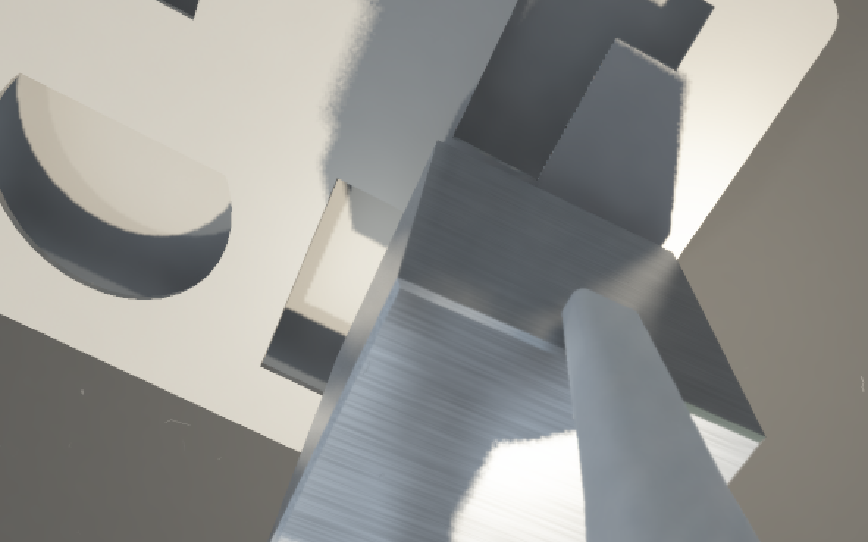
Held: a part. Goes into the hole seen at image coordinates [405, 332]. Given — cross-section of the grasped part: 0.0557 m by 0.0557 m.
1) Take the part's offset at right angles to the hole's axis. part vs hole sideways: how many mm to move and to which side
18 mm, left
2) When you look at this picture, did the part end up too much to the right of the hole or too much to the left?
right
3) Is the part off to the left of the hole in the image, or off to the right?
It's off to the right.
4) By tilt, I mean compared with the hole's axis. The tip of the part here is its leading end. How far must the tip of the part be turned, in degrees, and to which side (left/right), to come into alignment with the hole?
6 degrees, right
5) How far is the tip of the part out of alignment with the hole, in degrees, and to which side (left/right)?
6 degrees, left
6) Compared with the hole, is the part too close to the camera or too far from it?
Too close
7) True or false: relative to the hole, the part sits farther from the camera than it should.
False
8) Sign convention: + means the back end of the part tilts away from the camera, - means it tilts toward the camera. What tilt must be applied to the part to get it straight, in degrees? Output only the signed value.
+4
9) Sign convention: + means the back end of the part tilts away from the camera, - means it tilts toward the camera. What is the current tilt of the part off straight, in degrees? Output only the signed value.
-4
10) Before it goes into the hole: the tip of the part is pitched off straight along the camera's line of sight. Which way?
Away from the lens
